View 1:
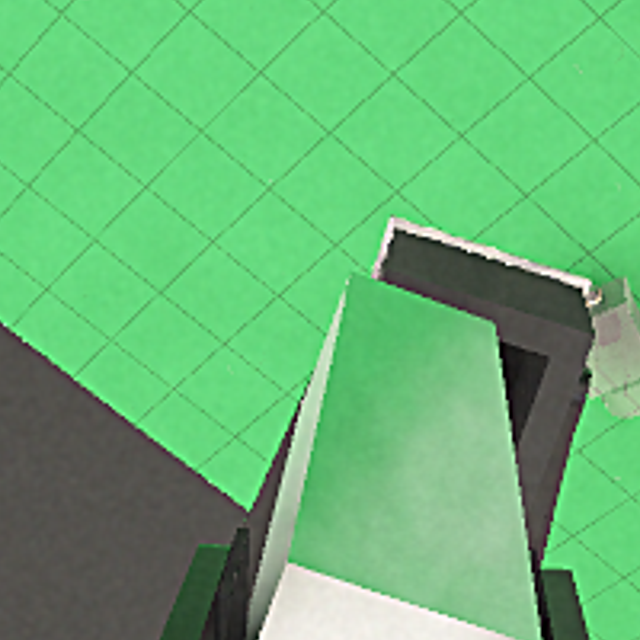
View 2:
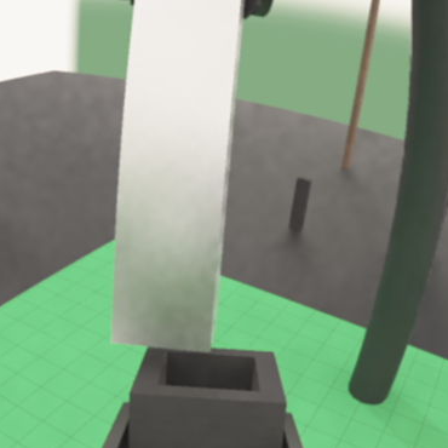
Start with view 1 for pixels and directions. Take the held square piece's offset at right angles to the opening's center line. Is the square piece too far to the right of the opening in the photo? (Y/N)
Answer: N
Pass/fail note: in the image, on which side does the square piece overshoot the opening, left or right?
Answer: Left
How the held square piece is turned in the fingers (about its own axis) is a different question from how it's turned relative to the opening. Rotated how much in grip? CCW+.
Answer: -16.3°
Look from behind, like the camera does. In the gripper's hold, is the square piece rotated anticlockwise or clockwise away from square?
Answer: It's rotated clockwise by 16.3 degrees.
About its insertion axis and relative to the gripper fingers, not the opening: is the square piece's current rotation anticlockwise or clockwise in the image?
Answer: clockwise
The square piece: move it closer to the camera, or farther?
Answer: Farther
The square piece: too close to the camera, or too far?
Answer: Too close
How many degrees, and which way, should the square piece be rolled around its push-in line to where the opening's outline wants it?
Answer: 2.7° counterclockwise.
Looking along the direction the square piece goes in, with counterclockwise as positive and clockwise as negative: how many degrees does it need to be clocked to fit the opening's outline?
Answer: 2.7°
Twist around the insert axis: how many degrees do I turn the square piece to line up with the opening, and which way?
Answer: 2.7°, counterclockwise
